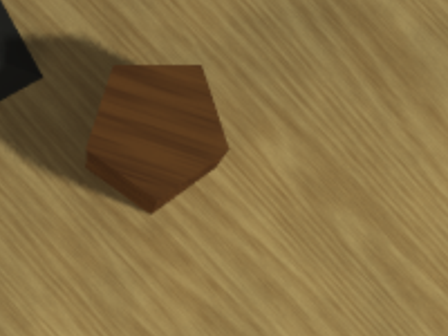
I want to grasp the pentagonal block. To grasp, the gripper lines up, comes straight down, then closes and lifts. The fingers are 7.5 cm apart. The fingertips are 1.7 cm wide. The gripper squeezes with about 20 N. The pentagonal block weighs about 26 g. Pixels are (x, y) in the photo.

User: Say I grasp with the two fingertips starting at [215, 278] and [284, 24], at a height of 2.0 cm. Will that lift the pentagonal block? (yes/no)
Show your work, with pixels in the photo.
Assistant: Way in: clear.
The fingers overlap it by 2.4 cm from their tips.
They only catch its edge, so the first finger pushes it aside.
Answer: no
